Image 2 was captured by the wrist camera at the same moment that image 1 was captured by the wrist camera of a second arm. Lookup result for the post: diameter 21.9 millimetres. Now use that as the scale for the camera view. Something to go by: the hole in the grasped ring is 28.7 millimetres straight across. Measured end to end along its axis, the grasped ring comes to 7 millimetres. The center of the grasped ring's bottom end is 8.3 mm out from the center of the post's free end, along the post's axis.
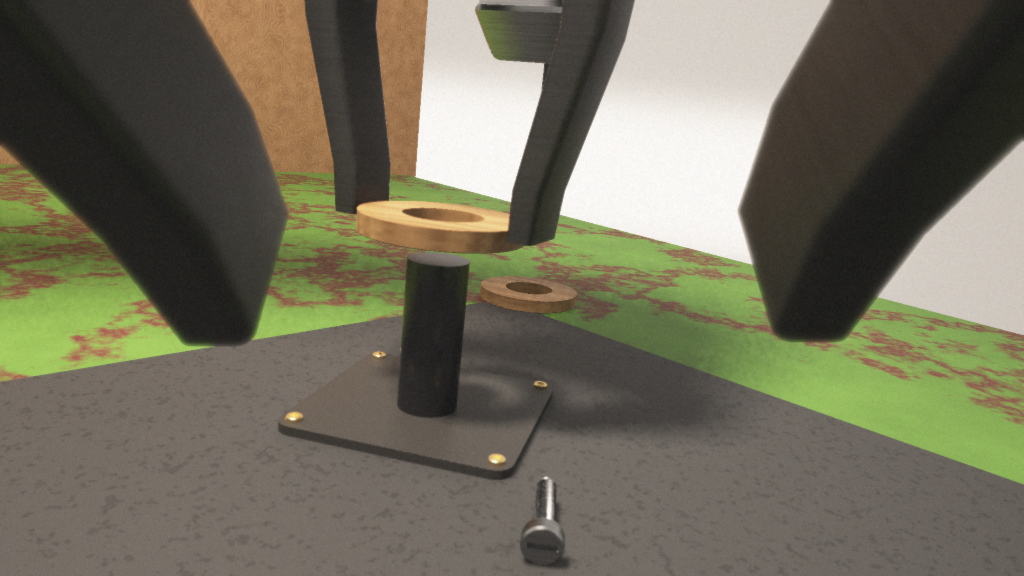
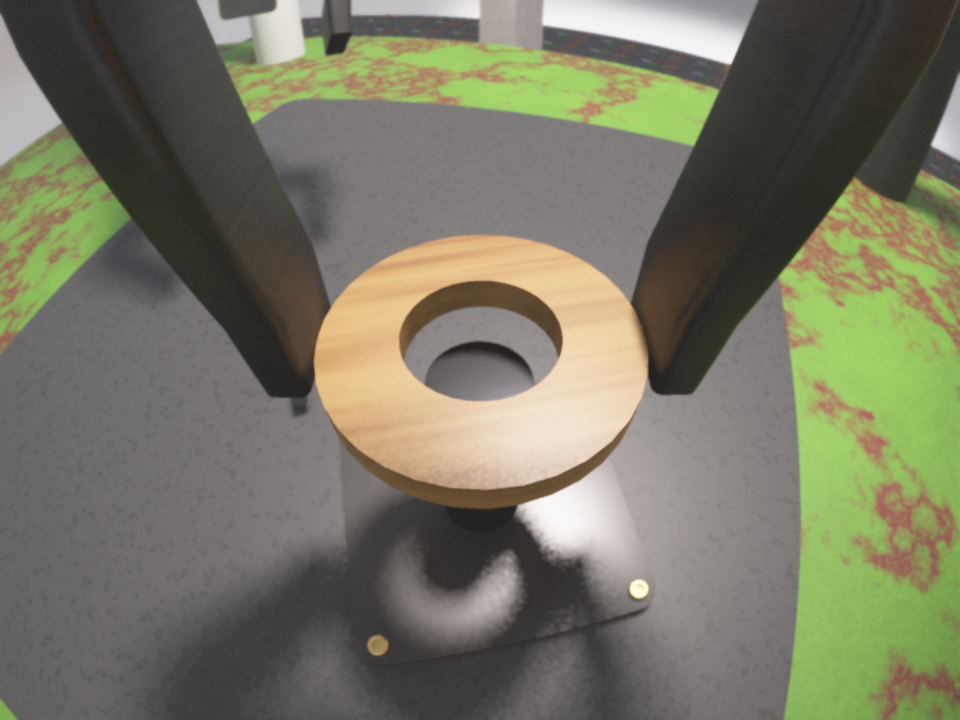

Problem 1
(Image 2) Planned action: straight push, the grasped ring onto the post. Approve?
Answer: Yes. It's lined up and straight, so push it straight on.
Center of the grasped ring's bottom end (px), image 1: (441, 235)
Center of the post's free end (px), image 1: (438, 259)
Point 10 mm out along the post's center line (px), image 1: (441, 230)
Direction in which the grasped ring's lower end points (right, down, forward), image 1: [-0.11, 0.96, 0.24]
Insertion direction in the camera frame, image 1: [-0.10, 0.97, 0.24]
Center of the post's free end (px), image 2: (479, 381)
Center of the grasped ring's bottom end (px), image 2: (481, 360)
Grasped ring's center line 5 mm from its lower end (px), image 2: (480, 342)
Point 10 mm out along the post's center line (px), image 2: (478, 348)
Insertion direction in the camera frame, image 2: [0.01, 0.64, 0.76]
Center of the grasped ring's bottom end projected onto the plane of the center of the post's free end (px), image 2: (481, 387)
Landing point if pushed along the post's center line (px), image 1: (439, 258)
